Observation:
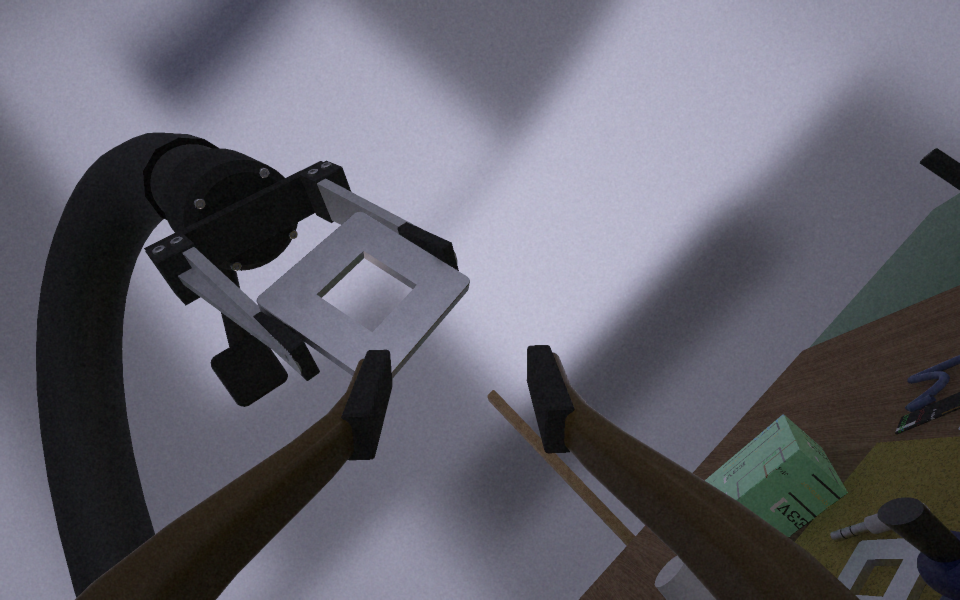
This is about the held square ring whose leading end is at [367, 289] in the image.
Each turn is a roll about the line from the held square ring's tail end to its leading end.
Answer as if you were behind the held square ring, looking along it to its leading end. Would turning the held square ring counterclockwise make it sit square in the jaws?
yes
